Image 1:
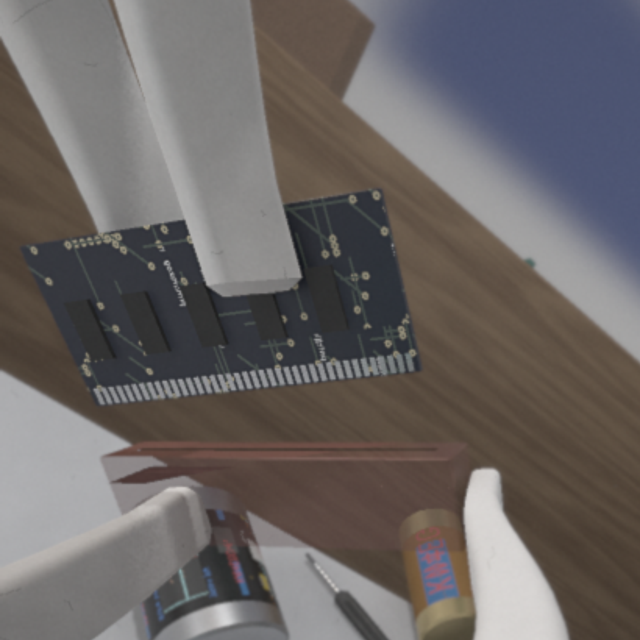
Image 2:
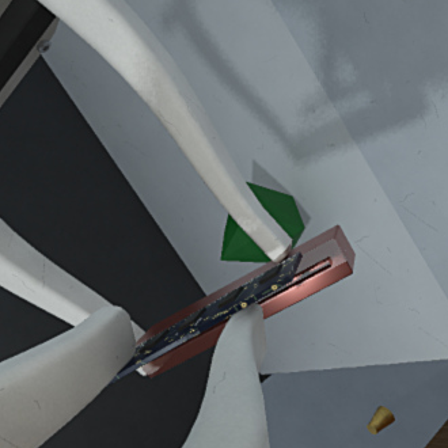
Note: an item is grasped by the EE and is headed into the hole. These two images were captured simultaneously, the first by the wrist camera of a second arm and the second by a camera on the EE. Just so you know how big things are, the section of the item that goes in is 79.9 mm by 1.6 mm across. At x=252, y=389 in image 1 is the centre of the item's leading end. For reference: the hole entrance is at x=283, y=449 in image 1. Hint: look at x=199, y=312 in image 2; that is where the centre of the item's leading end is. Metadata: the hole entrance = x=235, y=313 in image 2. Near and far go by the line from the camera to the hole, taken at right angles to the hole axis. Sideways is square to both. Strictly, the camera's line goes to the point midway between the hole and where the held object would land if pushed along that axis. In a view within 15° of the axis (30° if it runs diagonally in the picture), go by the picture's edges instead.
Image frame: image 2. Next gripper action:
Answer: Swing the item's back end 3.2° to the left and 4.0° toward the bottom of the picture, pivoting on its leading end. Shift the item 6.9 mm to the right and 7.0 mm toward the bottom of the picture. Then guide it straight in.
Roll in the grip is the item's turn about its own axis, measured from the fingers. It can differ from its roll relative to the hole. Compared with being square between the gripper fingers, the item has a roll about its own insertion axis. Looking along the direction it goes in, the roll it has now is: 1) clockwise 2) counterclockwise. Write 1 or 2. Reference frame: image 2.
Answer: 2
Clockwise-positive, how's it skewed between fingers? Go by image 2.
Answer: -28.2°
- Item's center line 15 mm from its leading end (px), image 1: x=227, y=318
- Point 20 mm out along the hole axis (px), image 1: x=262, y=367
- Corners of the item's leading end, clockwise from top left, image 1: x=103, y=406, x=108, y=404, x=415, y=371, x=412, y=372
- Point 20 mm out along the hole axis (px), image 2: x=220, y=335
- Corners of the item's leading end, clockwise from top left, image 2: x=106, y=363, x=295, y=254, x=298, y=258, x=109, y=366
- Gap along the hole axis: 16.6 mm
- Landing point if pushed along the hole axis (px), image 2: x=214, y=295
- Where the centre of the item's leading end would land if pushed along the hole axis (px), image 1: x=271, y=460
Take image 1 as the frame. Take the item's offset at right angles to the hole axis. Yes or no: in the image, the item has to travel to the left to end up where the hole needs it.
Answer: No
